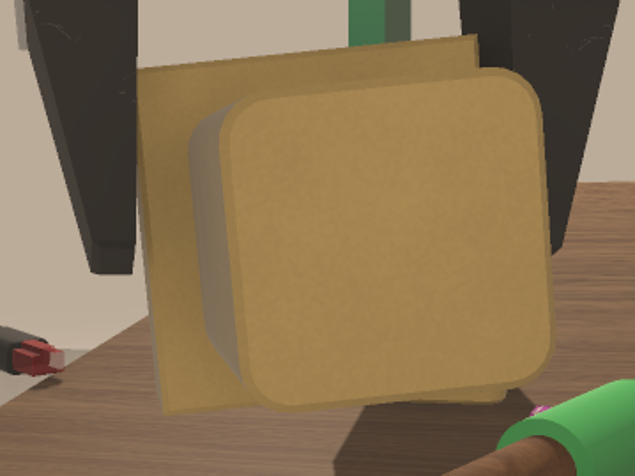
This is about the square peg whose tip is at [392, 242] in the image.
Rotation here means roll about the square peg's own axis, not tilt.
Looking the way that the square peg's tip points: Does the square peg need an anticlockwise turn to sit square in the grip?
Yes
